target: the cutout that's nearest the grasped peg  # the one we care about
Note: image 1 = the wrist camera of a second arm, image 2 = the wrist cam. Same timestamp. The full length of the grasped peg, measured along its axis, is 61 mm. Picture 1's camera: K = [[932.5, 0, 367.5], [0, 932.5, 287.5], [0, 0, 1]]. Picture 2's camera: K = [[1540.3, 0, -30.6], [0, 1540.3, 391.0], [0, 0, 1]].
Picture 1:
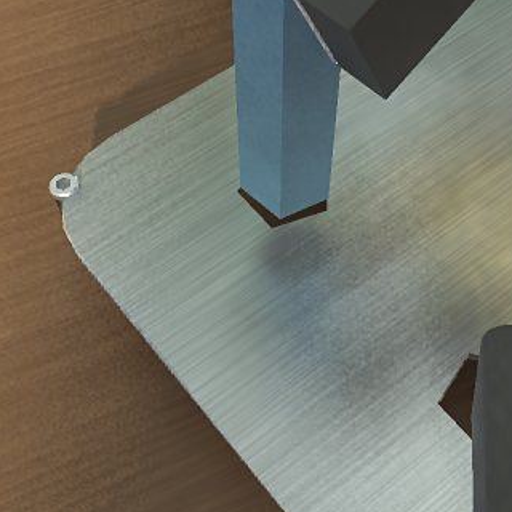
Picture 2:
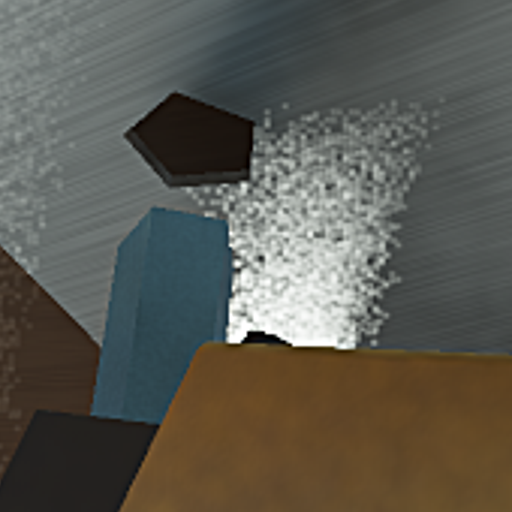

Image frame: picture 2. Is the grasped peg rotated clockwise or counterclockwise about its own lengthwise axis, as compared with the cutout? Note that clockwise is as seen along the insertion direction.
Counterclockwise

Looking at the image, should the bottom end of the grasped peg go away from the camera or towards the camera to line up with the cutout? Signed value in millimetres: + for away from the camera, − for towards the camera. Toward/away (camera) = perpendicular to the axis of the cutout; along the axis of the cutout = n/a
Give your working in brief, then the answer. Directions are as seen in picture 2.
Picture 2: leading end at (180, 243), cutout at (193, 144)
Picture 1: leading end at (286, 182), cutout at (286, 188)
Let g be the gap along the axis, d the offset away from picture 2's camera, and s the offset to the right in picture 2
s ≈ 1.3 mm
In picture 2 it looks 11.8 mm out along the axis: 0.72 g + 0.69 d = 11.8
In picture 1 it looks 1.0 mm out along the axis: 0.6 g - 0.79 d - 0.15 s = 1.0
Solving: g = 10.3 mm, d = 6.3 mm
Final answer: -6.3

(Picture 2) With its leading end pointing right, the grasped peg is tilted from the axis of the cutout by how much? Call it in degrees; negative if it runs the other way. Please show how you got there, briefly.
Leading end at (180, 243)
20 mm back along its center line: (162, 378)
If it were straight, that would be at (148, 374)
The difference has a component of 14.5 px right
At about 8.84 px/mm, that's 14.5 / 8.84 = 1.6 mm
Its back end leans asin(1.6 / 20) = 5° that way, so its leading end points left
Final answer: -5

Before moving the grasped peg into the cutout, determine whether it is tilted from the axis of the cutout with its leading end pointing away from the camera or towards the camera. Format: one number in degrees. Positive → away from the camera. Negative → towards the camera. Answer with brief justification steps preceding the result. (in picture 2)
Leading end at (180, 243)
20 mm back along its center line: (162, 378)
If it were straight, that would be at (148, 374)
The difference has a component of 0.5 px away from the camera
At about 5.09 px/mm, that's 0.5 / 5.09 = 0.1 mm
Its back end leans asin(0.1 / 20) = 0° that way
Final answer: 0
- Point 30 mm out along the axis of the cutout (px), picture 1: (273, 68)
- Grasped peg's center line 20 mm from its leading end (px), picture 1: (288, 101)
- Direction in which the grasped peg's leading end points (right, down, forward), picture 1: [-0.09, 0.50, 0.86]
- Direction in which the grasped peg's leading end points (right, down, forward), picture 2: [0.18, -0.82, 0.55]
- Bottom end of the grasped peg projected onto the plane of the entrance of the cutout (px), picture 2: (195, 181)
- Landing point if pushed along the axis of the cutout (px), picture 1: (290, 218)

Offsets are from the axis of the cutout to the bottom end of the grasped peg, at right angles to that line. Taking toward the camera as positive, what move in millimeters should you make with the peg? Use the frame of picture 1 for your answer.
-6.5 mm
